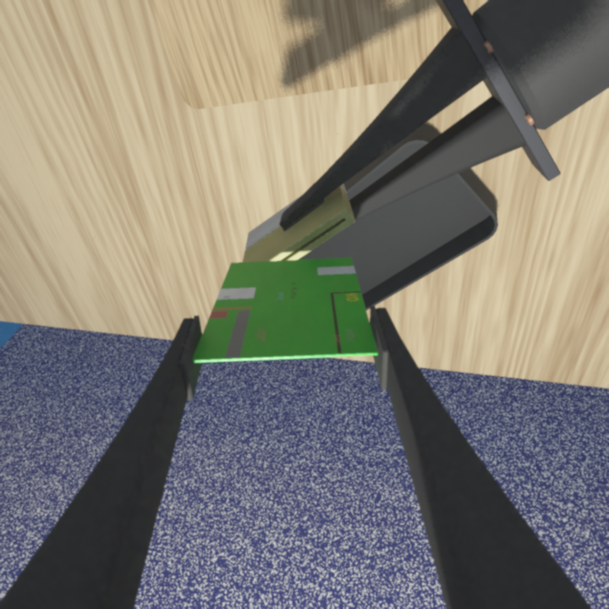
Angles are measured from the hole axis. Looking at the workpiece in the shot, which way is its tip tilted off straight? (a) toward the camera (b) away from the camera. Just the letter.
b

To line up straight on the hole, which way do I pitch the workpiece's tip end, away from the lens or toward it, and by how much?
Toward the lens, 6°

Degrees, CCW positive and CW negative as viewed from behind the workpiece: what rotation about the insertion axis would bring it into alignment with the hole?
33°

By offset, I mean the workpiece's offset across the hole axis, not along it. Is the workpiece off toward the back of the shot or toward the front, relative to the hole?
Toward the back

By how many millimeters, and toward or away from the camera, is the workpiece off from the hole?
1.6 mm away from the camera.

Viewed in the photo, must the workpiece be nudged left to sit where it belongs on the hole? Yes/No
No

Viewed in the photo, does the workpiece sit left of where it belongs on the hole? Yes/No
Yes

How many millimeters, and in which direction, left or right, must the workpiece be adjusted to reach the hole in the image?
1.9 mm, right
